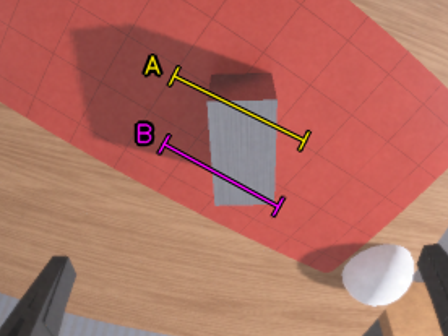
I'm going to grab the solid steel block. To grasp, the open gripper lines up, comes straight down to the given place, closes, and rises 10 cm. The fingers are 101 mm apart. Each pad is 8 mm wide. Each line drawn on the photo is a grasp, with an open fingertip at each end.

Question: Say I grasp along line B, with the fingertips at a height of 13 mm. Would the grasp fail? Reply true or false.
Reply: true
